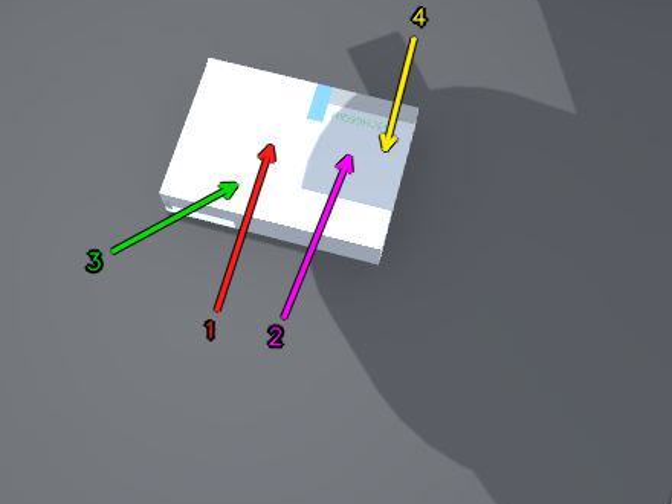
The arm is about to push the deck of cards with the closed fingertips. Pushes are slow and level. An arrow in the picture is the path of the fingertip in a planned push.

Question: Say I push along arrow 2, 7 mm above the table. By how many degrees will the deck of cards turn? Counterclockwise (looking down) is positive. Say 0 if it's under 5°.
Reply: 44
